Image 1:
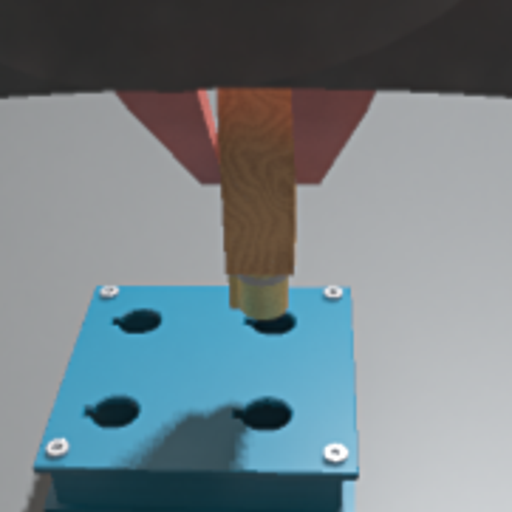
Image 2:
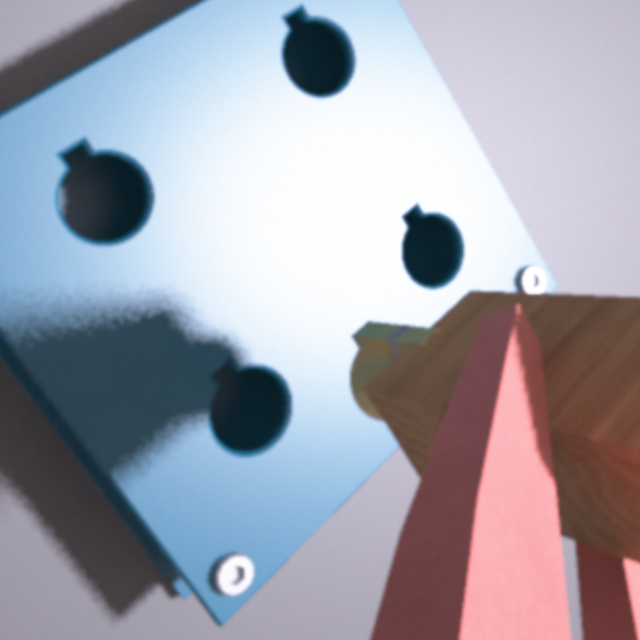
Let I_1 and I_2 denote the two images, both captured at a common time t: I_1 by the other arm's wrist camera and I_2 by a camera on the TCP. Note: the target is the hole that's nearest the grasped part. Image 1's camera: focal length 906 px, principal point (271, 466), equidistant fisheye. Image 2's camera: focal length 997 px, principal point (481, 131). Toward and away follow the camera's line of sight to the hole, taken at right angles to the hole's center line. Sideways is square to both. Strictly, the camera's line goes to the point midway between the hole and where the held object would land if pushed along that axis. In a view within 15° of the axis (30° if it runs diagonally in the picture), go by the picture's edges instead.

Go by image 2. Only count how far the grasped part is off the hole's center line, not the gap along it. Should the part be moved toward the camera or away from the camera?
toward the camera
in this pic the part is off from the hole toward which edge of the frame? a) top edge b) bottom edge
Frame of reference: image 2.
a
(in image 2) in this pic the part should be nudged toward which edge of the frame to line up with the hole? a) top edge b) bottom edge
b
